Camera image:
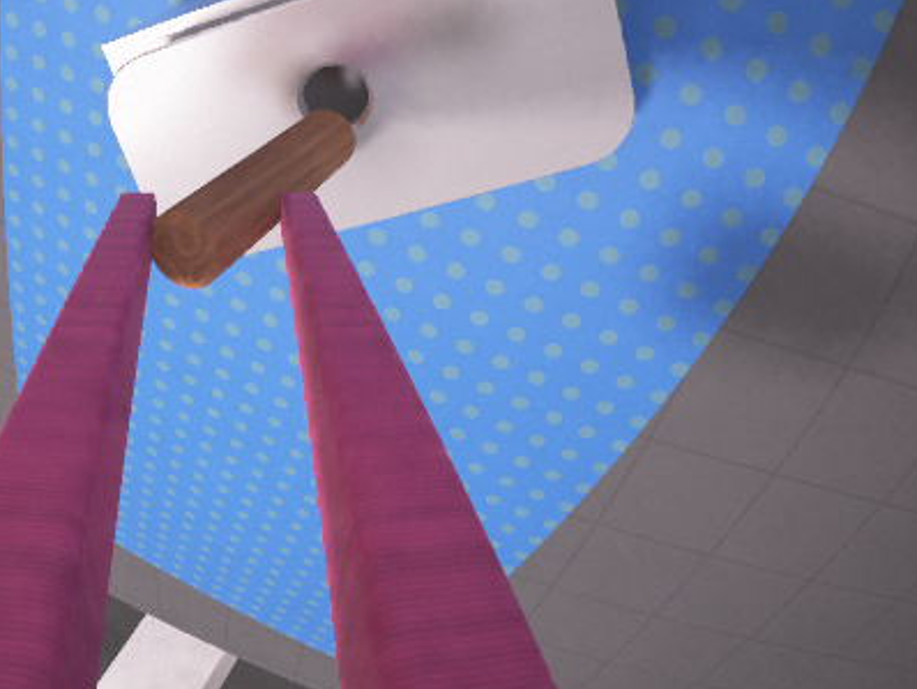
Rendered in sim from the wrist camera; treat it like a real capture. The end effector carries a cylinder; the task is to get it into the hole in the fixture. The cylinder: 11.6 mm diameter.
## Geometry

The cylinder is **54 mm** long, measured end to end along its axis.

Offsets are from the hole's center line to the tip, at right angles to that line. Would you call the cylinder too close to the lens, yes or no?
No
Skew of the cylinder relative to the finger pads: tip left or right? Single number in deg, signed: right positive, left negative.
+30
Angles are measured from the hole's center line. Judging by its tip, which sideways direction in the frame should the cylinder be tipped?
Left
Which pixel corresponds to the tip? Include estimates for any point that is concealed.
(329, 136)
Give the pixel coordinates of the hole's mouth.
(335, 98)
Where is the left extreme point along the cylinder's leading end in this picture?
(308, 131)
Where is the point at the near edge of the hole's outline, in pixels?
(338, 66)
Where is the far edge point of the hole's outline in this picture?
(332, 130)
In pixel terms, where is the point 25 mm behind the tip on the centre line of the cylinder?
(272, 181)
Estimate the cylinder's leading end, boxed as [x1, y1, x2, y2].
[308, 114, 351, 159]
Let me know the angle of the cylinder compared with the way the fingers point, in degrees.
30
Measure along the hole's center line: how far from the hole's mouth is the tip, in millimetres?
4.0 mm
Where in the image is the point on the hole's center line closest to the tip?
(335, 104)
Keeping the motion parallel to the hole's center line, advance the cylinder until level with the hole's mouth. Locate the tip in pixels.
(330, 130)
